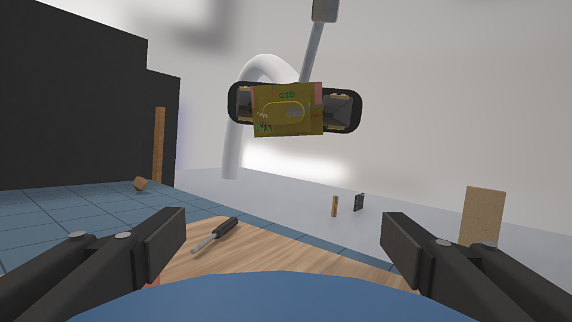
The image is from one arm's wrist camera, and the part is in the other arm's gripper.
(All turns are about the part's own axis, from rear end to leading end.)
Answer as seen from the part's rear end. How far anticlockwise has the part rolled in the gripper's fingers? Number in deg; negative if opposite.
-8
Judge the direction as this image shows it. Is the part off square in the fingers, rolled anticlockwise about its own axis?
yes
